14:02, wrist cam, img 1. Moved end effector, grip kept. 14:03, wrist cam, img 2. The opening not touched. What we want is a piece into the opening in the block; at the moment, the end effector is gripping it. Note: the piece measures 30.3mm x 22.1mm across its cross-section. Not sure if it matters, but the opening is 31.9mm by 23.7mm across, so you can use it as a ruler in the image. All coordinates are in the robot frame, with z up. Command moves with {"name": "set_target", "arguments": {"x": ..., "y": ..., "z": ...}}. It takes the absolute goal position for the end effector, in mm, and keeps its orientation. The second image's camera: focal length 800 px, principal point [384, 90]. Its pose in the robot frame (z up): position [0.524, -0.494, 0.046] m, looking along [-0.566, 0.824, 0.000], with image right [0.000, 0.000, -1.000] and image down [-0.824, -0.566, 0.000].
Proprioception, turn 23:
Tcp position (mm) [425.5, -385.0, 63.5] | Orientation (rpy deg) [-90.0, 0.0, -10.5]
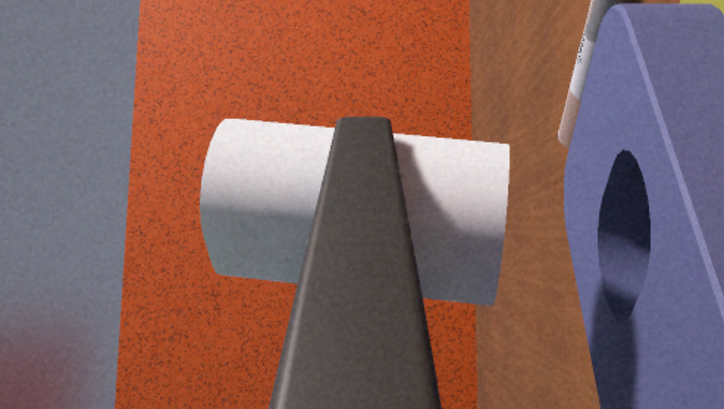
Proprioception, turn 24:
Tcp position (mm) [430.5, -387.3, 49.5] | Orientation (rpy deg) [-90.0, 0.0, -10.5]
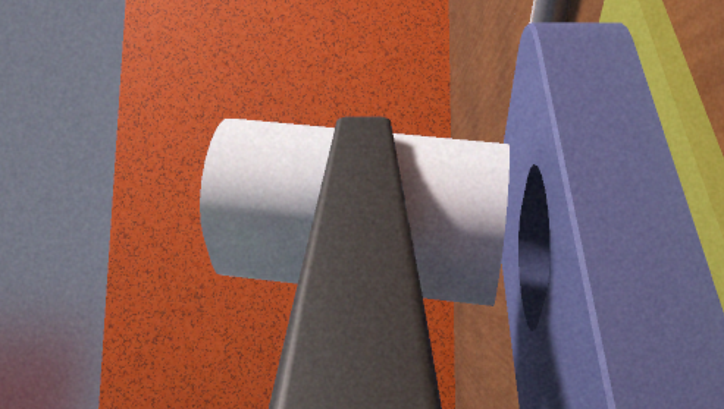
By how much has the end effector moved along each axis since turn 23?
[5.0, -2.3, -14.0]
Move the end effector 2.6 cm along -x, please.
{"name": "set_target", "arguments": {"x": 404.5, "y": -387.3, "z": 49.5}}
